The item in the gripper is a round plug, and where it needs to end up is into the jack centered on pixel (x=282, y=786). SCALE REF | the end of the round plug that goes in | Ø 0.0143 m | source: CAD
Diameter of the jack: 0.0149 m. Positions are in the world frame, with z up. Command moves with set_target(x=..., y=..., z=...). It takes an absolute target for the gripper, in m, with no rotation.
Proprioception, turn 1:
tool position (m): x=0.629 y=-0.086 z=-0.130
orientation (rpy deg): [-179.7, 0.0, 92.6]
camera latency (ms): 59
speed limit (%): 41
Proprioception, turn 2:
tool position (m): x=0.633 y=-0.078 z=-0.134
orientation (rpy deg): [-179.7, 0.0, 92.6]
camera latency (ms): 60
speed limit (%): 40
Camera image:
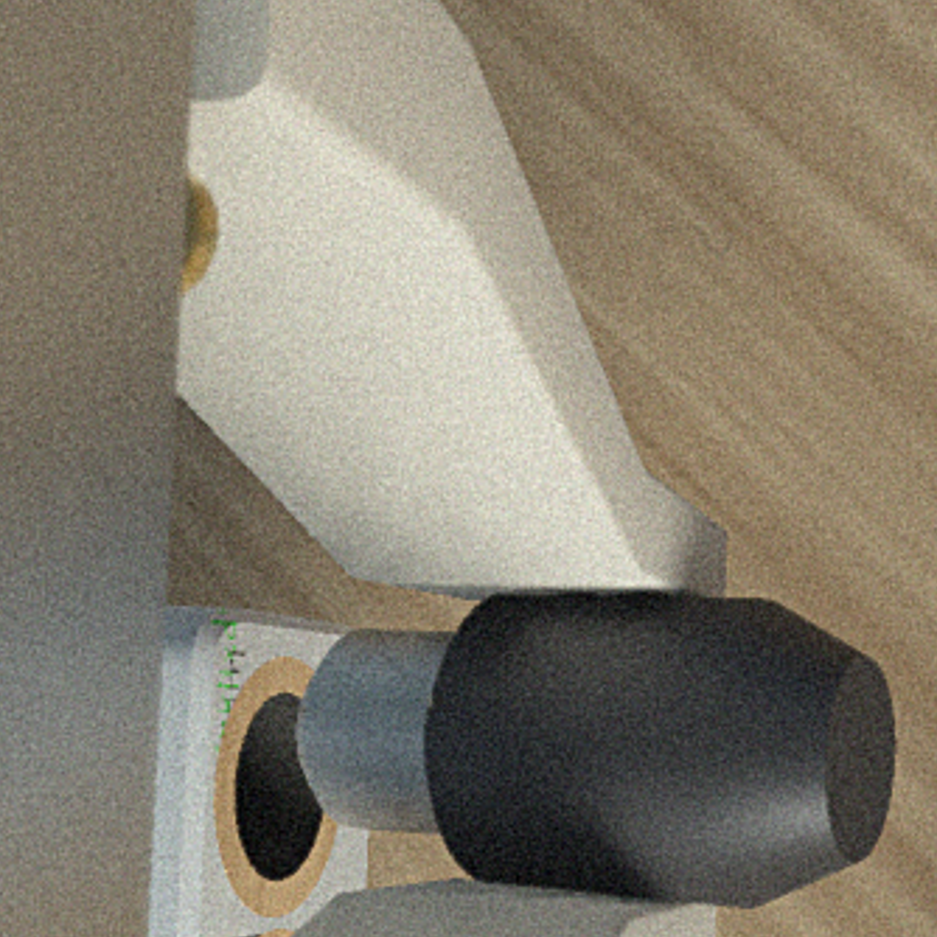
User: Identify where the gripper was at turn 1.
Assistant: x=0.629 y=-0.086 z=-0.130
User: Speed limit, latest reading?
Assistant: 40%
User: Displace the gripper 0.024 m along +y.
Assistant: set_target(x=0.633, y=-0.054, z=-0.134)
